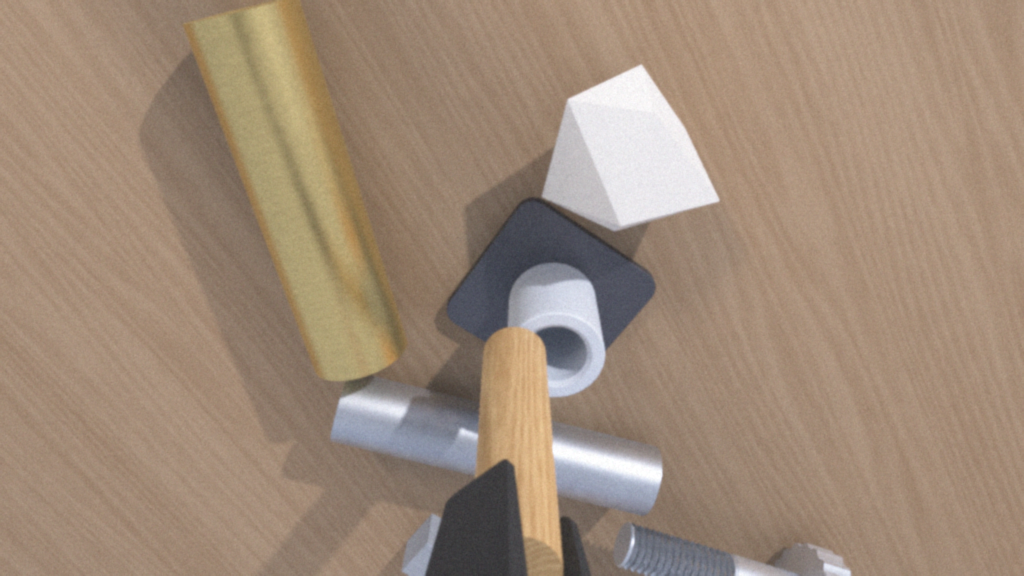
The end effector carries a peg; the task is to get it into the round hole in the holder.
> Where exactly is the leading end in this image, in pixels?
(514, 354)
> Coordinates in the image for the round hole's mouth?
(555, 356)
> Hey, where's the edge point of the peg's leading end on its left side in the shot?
(483, 354)
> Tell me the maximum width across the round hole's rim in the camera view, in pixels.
64 px
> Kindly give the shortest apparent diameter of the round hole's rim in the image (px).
55 px
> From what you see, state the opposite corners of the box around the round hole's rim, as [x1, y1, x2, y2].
[523, 328, 587, 383]
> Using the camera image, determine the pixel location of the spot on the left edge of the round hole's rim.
(523, 357)
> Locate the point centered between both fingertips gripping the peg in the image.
(512, 507)
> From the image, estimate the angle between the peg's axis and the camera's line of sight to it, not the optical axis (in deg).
30°
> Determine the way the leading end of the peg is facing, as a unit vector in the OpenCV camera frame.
[0.00, -0.42, 0.91]
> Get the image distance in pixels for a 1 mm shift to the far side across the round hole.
3.1
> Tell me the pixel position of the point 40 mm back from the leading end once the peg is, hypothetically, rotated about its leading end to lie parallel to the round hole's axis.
(511, 443)
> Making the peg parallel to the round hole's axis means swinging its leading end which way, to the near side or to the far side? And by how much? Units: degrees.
near side, 1°
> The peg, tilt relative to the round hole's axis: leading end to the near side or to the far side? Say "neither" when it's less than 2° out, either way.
neither
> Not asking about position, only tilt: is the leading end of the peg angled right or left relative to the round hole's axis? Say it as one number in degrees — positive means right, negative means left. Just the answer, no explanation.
-1
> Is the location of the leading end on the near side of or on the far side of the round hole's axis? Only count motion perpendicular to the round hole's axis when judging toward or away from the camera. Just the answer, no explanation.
near side
